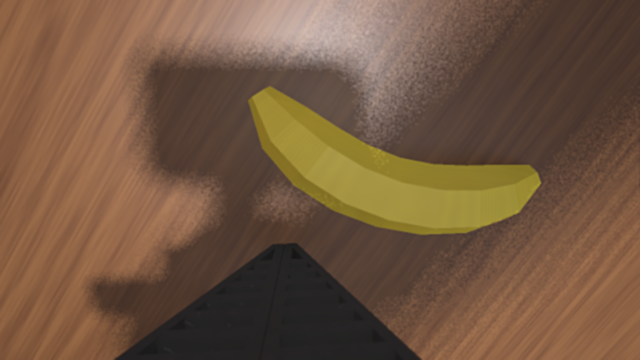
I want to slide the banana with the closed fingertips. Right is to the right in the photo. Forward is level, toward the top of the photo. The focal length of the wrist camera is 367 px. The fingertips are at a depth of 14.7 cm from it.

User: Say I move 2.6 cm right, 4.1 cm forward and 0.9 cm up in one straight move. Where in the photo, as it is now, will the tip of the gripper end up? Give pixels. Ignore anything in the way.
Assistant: (355, 161)

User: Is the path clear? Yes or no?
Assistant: No

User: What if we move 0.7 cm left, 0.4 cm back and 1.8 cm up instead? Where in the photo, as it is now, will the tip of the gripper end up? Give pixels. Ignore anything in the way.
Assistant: (262, 292)

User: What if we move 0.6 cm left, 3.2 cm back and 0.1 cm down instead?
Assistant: (273, 330)
